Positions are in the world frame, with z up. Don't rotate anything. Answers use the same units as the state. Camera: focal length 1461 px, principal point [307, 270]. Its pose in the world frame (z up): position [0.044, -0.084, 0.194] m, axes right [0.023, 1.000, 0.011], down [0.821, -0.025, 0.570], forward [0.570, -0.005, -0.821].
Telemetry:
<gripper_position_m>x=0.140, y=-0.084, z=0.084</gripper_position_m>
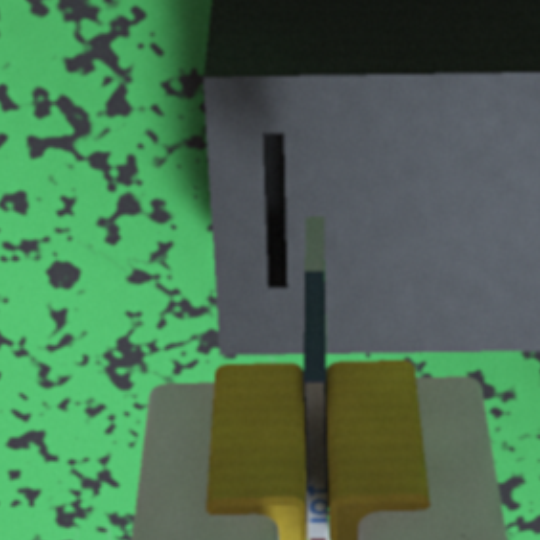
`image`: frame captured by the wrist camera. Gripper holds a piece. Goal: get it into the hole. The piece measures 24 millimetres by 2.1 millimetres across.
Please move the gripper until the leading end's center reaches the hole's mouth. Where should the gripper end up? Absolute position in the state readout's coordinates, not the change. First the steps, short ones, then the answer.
Now at x=0.140, y=-0.084, z=0.084
Move by x=0.006, y=-0.005, z=-0.030
x: 0.140 + 0.006 = 0.146
y: -0.084 - 0.005 = -0.089
z: 0.084 - 0.030 = 0.054
Final answer: x=0.146, y=-0.089, z=0.054
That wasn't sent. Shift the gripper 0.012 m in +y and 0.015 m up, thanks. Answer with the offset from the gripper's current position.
x=0.000, y=0.012, z=0.015
